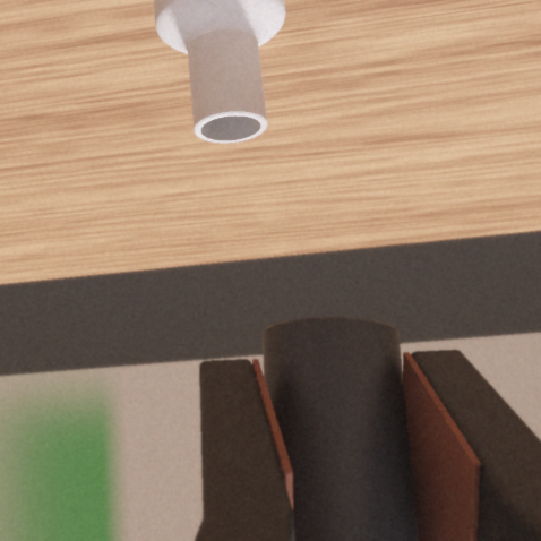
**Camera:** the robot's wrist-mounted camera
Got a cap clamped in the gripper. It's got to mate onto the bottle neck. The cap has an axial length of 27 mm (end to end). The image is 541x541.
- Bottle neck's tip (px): (230, 128)
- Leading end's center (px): (329, 332)
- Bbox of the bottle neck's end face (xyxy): [194, 112, 267, 143]
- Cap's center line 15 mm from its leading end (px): (336, 453)
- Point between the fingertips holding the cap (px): (330, 432)
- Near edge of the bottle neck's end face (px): (227, 113)
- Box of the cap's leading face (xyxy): [263, 316, 398, 346]
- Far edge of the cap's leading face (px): (328, 346)
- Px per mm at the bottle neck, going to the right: 6.3
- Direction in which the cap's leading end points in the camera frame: [0.04, -0.90, 0.44]
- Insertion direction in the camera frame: [-0.04, -0.90, 0.44]
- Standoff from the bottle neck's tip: 3.57 cm
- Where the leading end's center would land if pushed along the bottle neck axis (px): (296, 89)

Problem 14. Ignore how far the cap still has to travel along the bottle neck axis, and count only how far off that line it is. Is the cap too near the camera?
Yes

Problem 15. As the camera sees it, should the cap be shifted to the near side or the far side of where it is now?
the far side

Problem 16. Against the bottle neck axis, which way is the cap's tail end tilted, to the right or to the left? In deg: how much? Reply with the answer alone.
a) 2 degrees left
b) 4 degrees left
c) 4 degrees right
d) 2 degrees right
b

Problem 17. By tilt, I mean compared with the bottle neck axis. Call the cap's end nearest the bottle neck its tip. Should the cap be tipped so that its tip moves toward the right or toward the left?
Its tip should move toward the left.

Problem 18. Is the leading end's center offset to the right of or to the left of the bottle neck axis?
Right

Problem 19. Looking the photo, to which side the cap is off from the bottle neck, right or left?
Right
